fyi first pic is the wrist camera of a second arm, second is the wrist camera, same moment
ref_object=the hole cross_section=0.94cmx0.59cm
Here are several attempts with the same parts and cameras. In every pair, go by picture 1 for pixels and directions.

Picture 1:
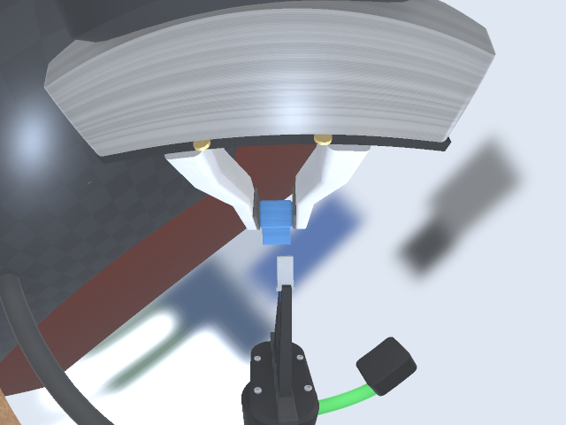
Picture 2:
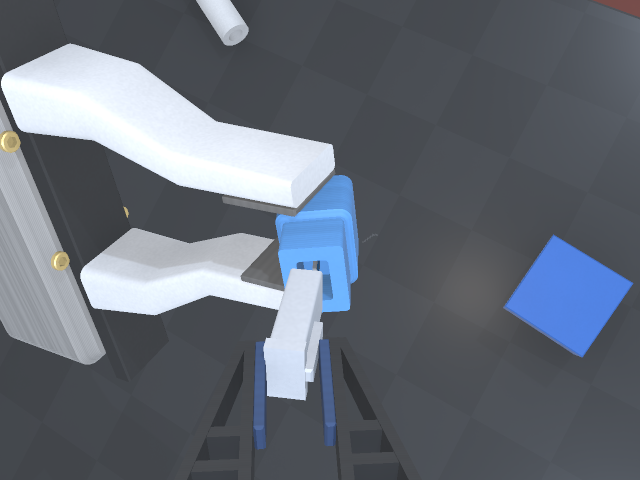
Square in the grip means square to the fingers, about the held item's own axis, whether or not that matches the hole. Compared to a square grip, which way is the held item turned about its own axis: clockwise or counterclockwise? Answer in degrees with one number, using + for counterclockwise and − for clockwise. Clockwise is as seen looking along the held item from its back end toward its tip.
1
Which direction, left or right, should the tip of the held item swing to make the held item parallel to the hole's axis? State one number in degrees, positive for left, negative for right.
1
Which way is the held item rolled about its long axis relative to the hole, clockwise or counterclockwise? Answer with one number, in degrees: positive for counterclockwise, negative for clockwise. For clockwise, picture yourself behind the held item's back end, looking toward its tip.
-7
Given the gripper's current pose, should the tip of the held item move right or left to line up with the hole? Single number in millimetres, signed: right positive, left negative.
-4.2
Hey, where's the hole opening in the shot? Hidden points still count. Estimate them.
(277, 243)
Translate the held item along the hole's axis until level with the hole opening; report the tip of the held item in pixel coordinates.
(284, 243)
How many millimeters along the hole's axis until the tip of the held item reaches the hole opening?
7.4 mm

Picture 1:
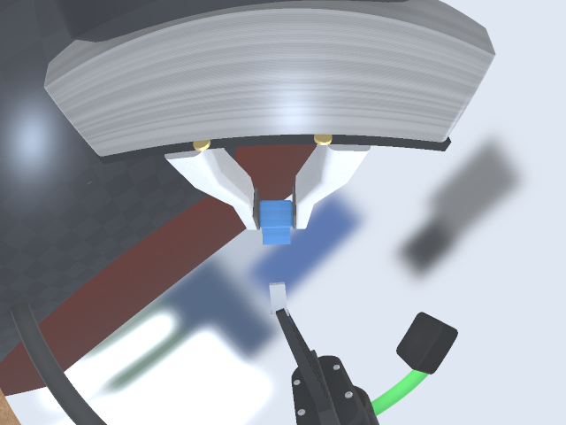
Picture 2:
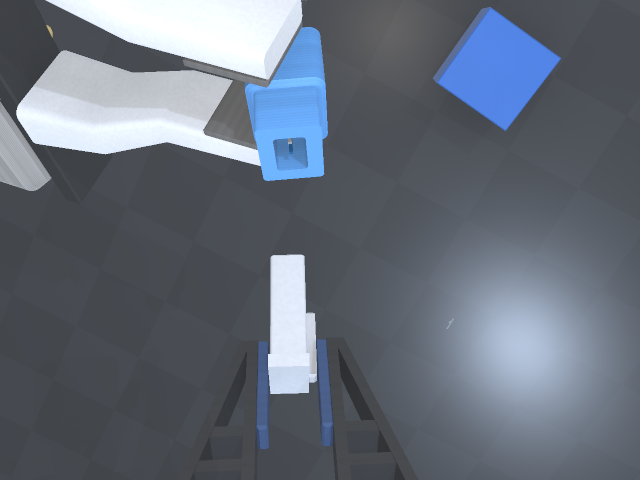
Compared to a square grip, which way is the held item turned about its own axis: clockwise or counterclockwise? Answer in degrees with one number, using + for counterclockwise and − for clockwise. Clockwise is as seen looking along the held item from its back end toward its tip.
0
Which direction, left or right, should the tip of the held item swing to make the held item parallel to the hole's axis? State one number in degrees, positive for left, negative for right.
-4
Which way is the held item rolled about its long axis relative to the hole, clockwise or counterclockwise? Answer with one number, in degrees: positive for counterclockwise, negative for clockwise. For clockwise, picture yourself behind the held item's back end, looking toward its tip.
-4
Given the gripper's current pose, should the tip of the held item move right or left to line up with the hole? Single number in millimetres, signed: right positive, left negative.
0.7
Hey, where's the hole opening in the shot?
(277, 243)
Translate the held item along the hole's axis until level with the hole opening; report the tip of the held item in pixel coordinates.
(275, 243)
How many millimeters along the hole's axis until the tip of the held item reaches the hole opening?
23.4 mm

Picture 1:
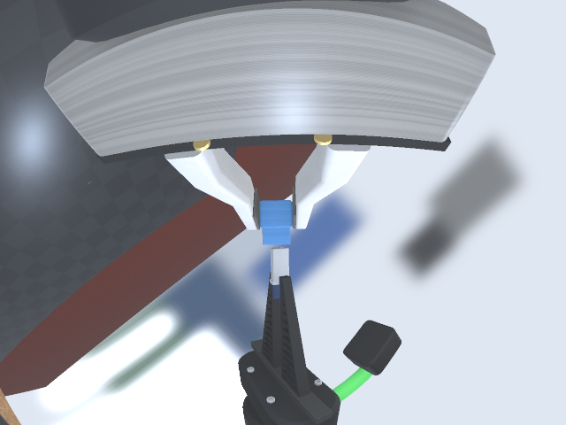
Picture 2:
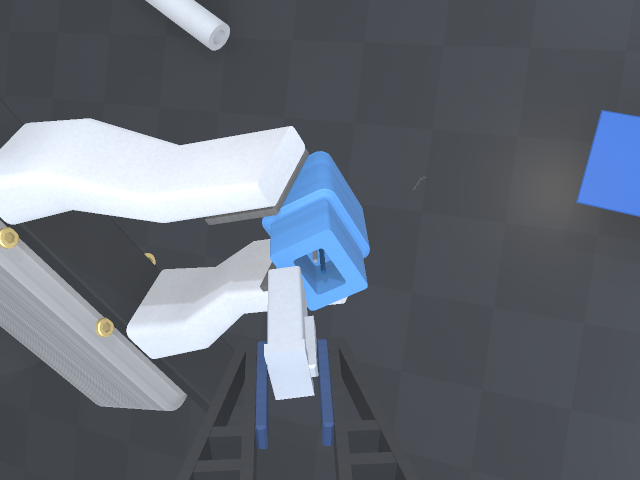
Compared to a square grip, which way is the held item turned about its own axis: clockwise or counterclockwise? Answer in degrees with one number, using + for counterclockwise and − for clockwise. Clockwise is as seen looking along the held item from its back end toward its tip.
7
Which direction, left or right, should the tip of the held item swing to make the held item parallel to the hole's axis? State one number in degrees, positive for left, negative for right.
0
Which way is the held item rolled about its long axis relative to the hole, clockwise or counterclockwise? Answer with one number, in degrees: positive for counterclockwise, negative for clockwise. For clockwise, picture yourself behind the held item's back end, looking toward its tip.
-21
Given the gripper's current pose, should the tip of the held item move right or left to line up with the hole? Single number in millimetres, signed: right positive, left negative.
-1.2
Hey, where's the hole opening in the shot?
(277, 243)
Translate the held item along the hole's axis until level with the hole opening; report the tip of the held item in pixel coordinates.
(279, 244)
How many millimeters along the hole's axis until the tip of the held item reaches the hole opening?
1.9 mm

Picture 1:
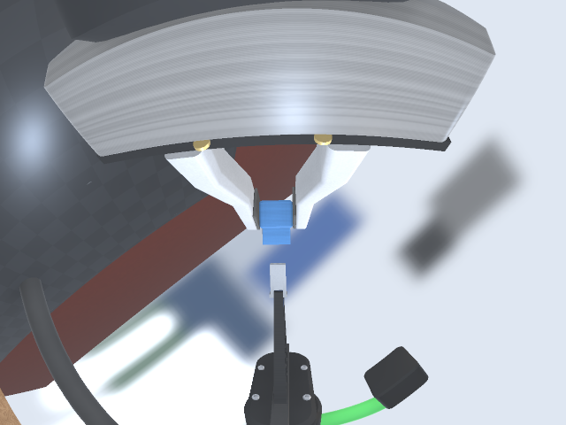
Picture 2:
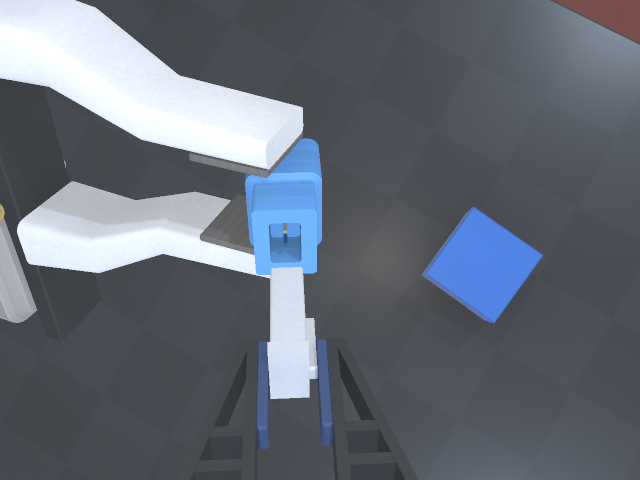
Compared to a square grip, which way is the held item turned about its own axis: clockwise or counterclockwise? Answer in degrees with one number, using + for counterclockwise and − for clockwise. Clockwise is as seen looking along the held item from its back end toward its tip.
0
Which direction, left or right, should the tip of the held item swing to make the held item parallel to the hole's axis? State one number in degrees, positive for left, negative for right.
0
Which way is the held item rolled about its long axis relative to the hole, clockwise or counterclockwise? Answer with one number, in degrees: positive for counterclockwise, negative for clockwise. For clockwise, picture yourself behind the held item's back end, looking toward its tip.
0
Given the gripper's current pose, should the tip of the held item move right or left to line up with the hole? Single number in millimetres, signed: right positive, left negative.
-0.1
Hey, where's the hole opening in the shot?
(277, 243)
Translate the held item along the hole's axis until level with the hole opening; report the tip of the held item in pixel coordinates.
(277, 243)
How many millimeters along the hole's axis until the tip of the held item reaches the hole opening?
12.0 mm

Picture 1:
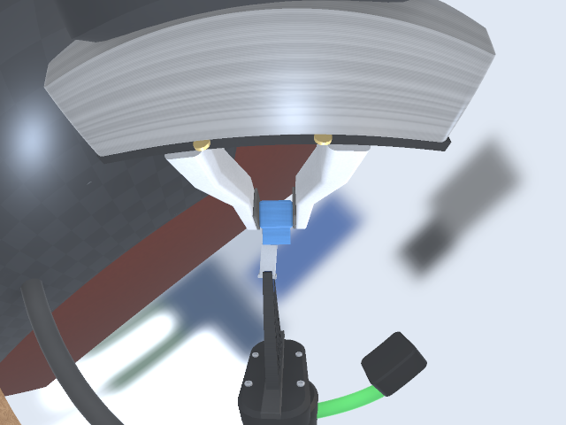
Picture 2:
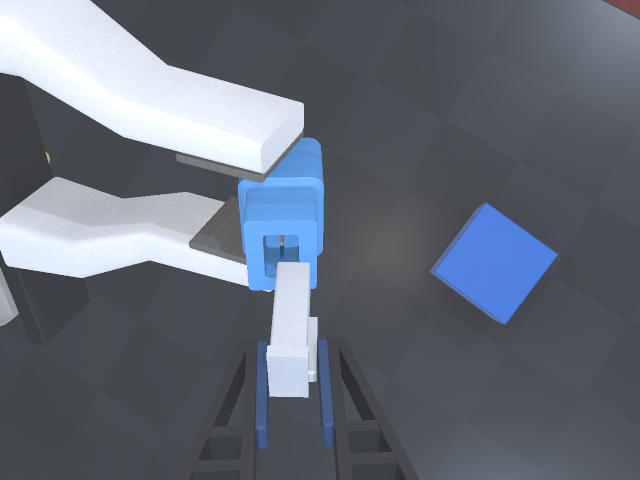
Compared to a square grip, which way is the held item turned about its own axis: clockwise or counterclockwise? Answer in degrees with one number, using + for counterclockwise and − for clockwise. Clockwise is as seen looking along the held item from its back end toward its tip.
0
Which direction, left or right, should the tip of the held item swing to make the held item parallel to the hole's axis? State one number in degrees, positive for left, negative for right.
5
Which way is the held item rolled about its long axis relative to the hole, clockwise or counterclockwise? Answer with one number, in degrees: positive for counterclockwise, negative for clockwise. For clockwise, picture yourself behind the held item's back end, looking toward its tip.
0
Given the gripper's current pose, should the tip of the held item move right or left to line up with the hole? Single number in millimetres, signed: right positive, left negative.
4.4
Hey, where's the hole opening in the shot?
(277, 243)
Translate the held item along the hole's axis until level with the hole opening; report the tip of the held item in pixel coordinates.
(269, 242)
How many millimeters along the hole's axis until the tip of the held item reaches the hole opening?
0.6 mm
